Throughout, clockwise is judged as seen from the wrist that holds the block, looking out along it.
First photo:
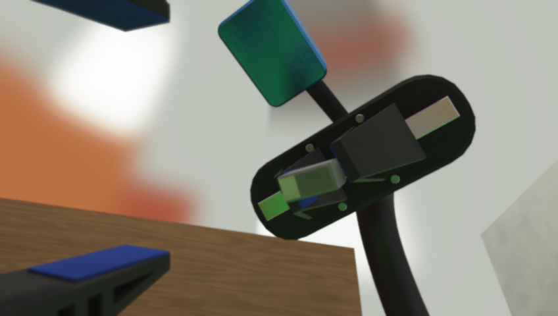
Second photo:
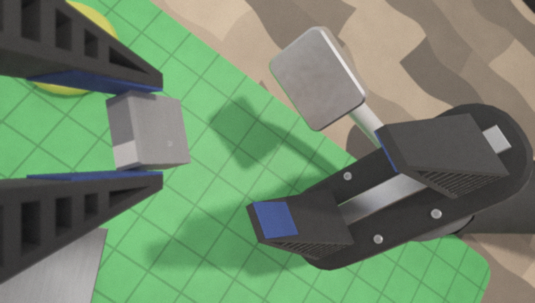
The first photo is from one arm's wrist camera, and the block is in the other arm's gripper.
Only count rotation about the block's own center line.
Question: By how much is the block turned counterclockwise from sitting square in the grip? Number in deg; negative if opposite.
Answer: 13
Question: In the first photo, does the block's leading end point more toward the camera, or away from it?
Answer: toward
